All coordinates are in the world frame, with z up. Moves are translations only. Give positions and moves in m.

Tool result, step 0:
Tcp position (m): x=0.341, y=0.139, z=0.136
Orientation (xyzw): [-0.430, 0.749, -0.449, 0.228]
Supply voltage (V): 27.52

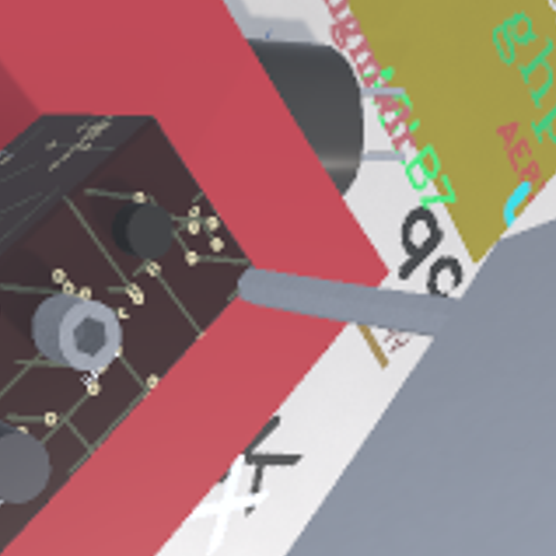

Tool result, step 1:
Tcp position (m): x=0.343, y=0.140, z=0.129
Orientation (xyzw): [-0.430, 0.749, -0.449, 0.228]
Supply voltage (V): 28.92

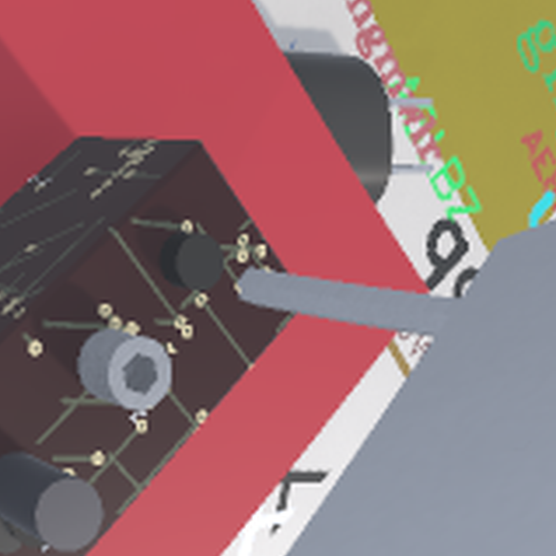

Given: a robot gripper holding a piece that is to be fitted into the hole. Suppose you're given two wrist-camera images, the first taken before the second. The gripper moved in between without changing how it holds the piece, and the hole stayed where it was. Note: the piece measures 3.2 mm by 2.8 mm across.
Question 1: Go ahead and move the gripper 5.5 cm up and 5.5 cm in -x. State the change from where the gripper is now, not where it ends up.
x=-0.055, y=0.000, z=0.055
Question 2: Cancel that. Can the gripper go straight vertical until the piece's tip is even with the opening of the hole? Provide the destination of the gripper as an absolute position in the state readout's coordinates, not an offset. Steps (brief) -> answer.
Now at x=0.343, y=0.140, z=0.129
Move by x=0.000, y=0.000, z=-0.006
x: 0.343 + 0.000 = 0.343
y: 0.140 + 0.000 = 0.140
z: 0.129 - 0.006 = 0.123
=> x=0.343, y=0.140, z=0.123
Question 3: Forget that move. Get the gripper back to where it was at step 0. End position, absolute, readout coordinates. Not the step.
x=0.341, y=0.139, z=0.136
